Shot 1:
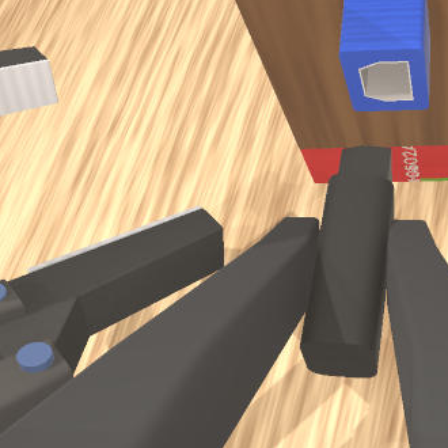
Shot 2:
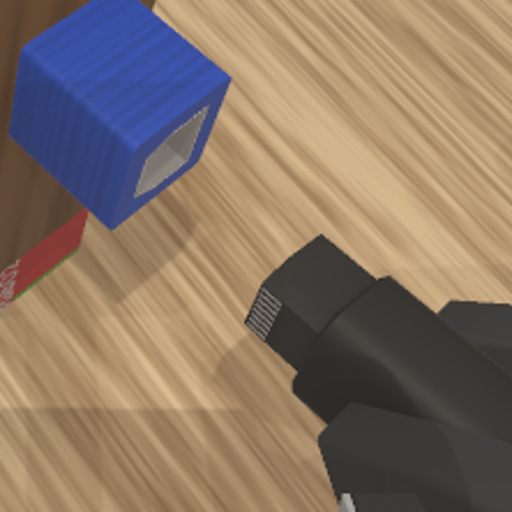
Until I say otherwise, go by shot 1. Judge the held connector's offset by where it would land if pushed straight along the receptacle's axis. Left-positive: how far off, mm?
3.5 mm
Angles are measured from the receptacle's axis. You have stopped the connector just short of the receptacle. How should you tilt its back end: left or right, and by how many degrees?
Right, 3.4°
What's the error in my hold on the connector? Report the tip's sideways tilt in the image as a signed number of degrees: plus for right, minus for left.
3.4°
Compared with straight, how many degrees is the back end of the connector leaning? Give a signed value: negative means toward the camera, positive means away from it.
-4.9°
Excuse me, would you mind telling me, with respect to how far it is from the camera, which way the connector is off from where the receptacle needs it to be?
Too far from the camera
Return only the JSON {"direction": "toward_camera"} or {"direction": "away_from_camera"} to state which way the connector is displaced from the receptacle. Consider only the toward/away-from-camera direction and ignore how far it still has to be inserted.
{"direction": "away_from_camera"}
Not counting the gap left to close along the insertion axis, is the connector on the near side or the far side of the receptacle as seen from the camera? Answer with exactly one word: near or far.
far
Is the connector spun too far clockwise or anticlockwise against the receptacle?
clockwise
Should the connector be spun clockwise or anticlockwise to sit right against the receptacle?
anticlockwise
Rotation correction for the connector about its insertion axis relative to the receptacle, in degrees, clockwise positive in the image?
-5.8
